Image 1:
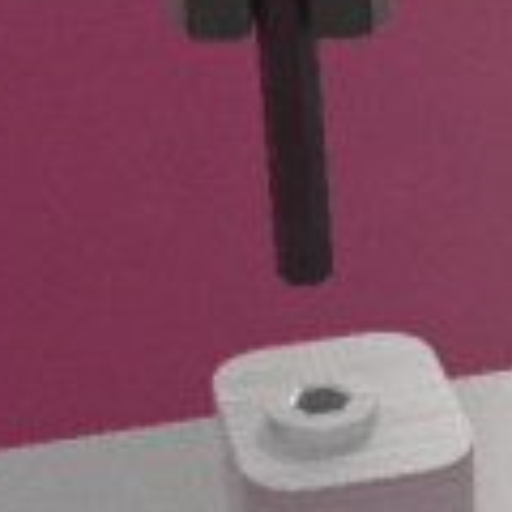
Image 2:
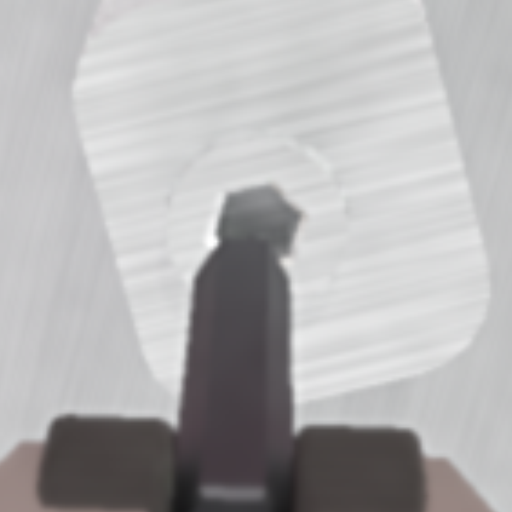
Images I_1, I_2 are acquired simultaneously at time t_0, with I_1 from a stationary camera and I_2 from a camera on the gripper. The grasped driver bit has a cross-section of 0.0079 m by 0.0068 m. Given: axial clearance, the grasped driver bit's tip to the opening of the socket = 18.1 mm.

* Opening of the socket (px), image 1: (320, 398)
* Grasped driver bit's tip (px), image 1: (305, 276)
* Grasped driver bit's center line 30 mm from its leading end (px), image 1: (289, 70)
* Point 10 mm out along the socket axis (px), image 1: (316, 335)
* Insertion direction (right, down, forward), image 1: [0.05, 0.86, 0.50]
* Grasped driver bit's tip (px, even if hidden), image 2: (242, 276)
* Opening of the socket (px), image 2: (257, 228)
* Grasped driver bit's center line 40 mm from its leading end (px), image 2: (232, 493)
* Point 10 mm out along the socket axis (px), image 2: (256, 265)
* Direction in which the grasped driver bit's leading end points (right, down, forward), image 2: [-0.01, -0.22, 0.98]
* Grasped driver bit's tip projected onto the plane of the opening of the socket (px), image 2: (245, 207)
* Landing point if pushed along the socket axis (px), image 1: (314, 391)

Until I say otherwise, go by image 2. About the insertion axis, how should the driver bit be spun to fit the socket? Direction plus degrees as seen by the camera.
CCW 17.0°

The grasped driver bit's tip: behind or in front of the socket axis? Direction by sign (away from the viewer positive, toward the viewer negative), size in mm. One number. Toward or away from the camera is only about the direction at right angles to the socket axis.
-1.9

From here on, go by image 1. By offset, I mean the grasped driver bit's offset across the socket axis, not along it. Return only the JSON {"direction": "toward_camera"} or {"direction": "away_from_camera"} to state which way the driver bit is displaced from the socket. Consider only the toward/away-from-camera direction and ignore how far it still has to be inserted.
{"direction": "away_from_camera"}
